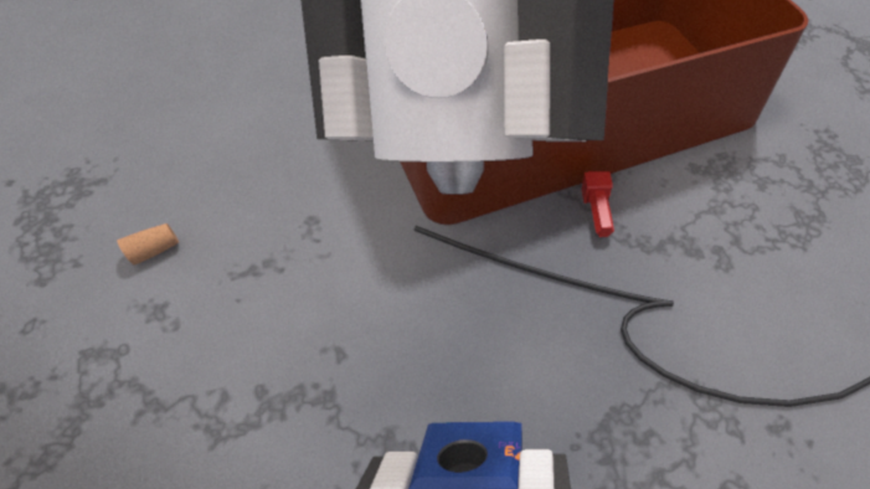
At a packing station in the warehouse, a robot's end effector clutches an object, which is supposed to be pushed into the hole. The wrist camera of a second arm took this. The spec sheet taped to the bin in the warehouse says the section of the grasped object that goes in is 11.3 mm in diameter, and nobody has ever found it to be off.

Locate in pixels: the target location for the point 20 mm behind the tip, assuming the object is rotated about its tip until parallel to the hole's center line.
(449, 87)
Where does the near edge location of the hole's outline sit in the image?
(463, 471)
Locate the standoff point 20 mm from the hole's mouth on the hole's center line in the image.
(456, 385)
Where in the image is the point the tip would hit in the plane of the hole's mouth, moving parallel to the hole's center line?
(475, 449)
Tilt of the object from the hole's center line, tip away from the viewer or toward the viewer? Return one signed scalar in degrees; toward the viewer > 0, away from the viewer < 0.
5
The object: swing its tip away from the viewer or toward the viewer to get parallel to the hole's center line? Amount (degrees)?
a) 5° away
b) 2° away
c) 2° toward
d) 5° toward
a
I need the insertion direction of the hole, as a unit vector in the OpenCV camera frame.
[0.02, 0.93, 0.38]
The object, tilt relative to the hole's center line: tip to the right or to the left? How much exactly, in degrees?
1° left
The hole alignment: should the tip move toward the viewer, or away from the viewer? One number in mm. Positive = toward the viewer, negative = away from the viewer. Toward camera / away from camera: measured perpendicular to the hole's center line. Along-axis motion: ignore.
1.6
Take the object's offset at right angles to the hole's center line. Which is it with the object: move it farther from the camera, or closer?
Move it closer to the camera, 1.6 mm.
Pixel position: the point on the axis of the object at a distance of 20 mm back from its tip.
(451, 87)
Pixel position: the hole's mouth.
(462, 455)
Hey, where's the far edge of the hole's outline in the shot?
(461, 441)
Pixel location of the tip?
(456, 191)
